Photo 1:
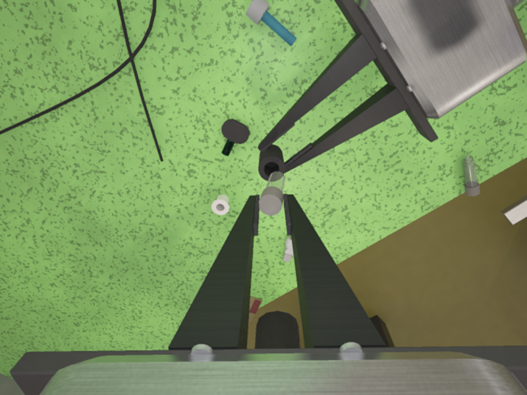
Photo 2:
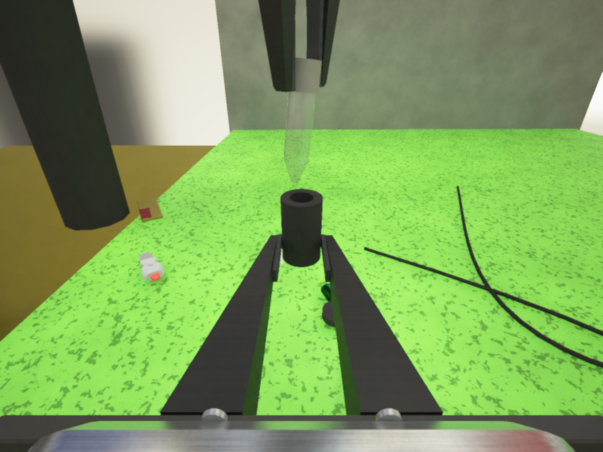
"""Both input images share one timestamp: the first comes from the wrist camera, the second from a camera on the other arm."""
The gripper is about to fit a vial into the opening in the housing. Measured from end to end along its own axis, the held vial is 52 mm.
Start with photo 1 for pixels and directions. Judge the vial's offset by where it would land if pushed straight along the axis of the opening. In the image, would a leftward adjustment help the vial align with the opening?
Yes
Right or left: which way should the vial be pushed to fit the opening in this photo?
It should be pushed to the left.
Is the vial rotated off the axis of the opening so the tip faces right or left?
right
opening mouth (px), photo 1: (271, 169)
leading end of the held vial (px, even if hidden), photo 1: (278, 173)
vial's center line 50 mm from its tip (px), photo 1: (270, 204)
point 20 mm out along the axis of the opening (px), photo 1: (272, 178)
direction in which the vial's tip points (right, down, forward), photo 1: [0.15, -0.44, 0.89]
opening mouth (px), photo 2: (301, 197)
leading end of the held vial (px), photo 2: (294, 182)
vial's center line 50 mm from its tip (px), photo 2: (304, 64)
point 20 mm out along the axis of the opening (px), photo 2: (301, 158)
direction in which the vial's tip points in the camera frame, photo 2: [-0.09, 0.91, 0.41]
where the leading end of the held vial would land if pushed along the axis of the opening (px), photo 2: (294, 200)
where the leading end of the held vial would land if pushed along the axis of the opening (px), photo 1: (278, 169)
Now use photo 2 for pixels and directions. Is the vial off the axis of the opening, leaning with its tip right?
no
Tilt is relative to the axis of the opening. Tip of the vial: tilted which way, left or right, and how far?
4.9° to the left
